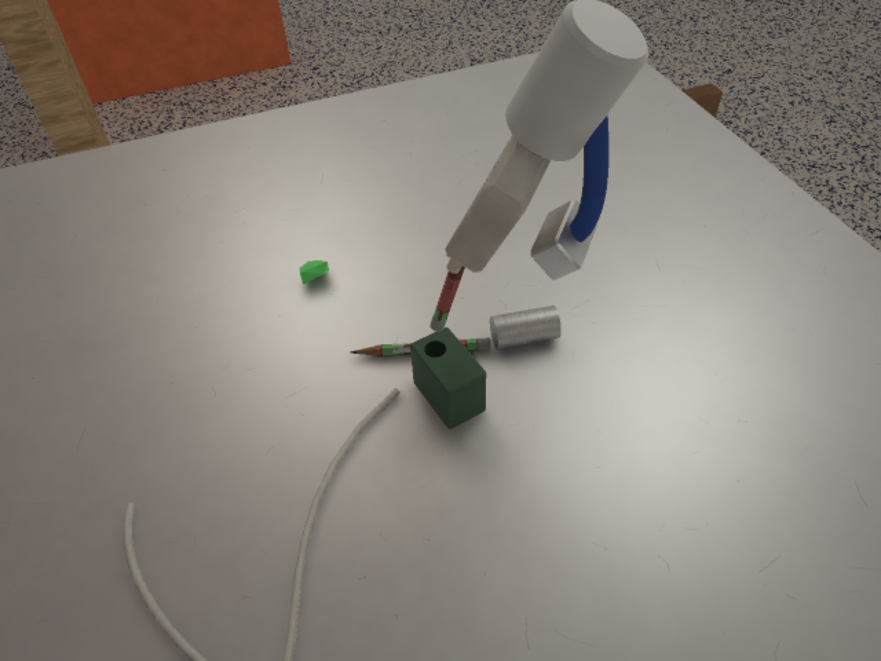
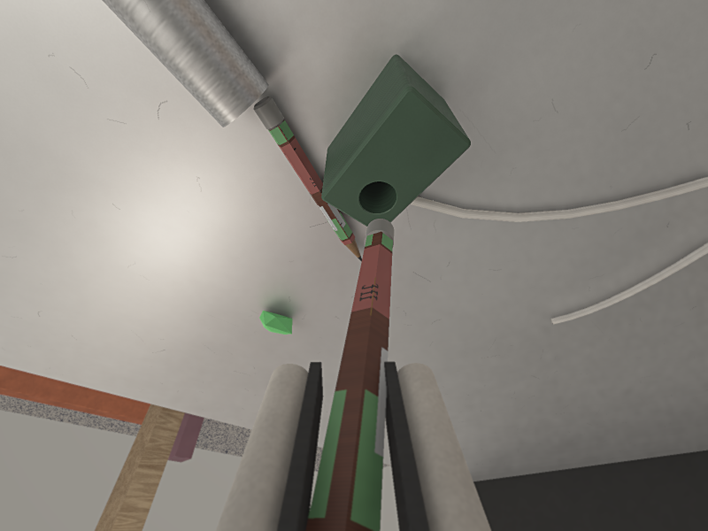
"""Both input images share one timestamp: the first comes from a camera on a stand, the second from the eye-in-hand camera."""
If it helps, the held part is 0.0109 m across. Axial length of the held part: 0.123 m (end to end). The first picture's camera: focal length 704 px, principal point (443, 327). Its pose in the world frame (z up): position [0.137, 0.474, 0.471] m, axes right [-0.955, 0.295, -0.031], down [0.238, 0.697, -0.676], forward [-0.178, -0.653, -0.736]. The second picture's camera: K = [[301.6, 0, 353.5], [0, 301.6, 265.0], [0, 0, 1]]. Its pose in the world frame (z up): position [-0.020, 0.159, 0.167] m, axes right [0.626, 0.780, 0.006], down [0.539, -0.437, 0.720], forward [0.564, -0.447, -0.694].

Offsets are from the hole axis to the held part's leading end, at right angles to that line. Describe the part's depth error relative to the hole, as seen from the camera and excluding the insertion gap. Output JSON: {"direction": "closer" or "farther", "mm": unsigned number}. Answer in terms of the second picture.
{"direction": "closer", "mm": 2}
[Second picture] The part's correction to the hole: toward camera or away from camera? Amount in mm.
Away from camera, 2 mm.
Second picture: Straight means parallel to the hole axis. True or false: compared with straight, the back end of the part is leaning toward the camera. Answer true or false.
true
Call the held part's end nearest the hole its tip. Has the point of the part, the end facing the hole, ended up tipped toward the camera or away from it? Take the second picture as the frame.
Away from it
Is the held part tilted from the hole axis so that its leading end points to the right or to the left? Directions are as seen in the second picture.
right
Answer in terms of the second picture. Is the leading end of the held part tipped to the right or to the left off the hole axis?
right
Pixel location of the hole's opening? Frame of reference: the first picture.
(435, 348)
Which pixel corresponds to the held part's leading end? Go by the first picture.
(436, 327)
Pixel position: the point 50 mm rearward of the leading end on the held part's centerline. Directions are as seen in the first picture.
(453, 279)
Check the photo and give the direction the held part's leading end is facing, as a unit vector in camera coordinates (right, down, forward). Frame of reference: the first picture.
[-0.24, 0.68, 0.69]
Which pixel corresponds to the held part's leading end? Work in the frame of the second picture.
(380, 230)
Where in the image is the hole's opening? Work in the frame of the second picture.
(377, 198)
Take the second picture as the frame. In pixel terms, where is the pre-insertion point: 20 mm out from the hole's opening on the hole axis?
(380, 226)
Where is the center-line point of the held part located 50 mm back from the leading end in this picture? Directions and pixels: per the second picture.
(369, 313)
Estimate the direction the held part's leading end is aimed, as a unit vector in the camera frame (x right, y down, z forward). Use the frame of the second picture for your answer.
[0.13, -0.53, 0.84]
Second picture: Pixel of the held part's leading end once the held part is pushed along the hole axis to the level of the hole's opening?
(376, 195)
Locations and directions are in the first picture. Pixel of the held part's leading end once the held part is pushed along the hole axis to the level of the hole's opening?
(437, 348)
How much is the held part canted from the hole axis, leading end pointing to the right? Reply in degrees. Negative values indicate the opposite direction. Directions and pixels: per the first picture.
-16
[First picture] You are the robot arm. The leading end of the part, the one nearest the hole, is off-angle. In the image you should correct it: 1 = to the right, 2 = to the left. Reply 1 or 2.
1
